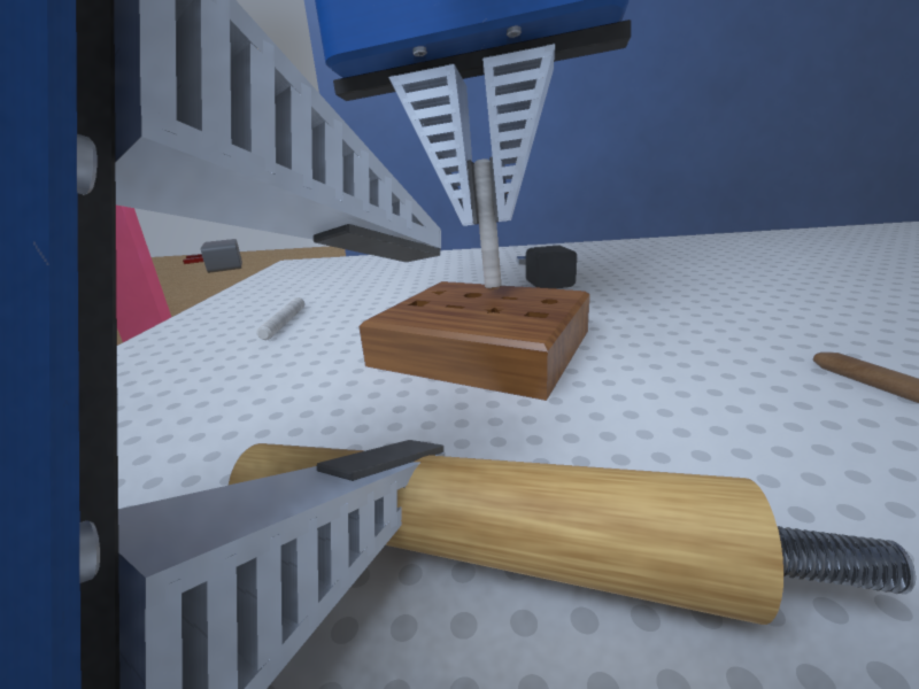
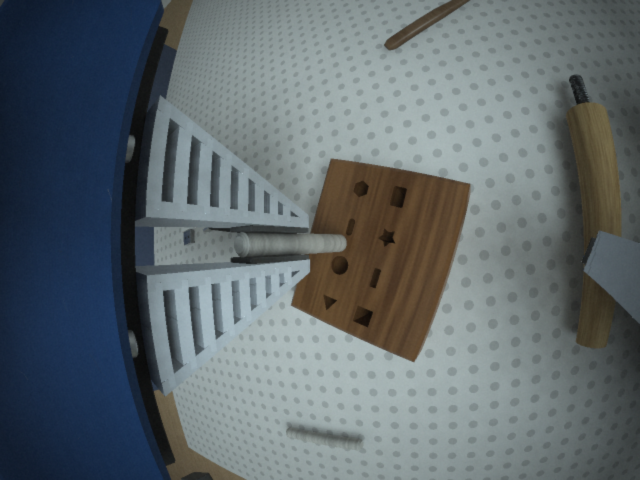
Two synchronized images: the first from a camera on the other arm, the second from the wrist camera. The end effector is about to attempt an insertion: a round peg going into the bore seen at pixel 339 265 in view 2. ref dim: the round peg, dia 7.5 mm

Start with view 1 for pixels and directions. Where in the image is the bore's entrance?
(472, 295)

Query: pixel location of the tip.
(493, 288)

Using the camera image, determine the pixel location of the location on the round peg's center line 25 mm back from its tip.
(488, 231)

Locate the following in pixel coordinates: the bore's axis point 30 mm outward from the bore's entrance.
(469, 228)

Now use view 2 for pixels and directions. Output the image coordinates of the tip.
(340, 243)

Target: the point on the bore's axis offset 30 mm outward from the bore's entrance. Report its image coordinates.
(301, 265)

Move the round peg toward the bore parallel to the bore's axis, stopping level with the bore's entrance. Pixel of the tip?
(344, 243)

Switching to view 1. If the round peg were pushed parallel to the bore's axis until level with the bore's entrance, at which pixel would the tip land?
(493, 296)

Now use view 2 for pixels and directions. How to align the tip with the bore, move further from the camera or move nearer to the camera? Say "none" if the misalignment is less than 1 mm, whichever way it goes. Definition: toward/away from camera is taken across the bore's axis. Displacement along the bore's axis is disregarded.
further

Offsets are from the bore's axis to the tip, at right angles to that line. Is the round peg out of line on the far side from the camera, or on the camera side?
On the camera side, 1.8 mm.

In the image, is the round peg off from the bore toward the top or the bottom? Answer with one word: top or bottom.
top

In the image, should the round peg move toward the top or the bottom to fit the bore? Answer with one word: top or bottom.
bottom

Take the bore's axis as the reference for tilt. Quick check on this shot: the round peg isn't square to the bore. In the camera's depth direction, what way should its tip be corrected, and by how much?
Away from the camera, 7°

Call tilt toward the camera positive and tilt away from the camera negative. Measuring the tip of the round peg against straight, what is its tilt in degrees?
+7°

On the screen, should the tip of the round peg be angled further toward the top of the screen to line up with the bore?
No

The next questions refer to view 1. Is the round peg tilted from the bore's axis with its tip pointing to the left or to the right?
right

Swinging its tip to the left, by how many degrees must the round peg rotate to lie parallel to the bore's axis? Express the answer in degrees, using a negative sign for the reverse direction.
3
